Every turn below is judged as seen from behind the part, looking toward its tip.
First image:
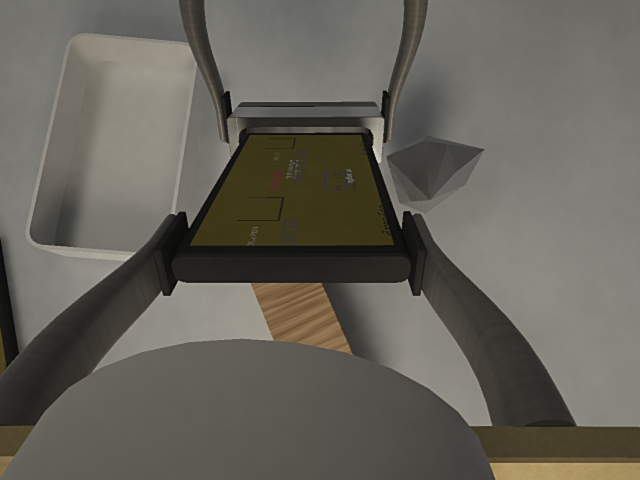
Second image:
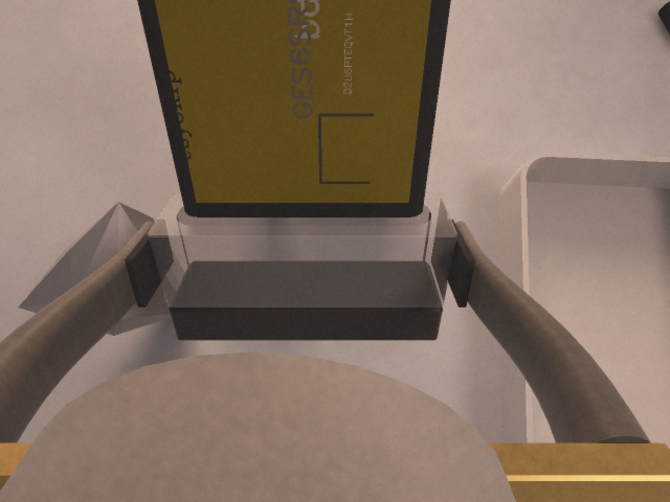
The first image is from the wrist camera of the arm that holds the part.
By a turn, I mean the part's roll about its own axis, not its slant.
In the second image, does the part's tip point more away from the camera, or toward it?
away
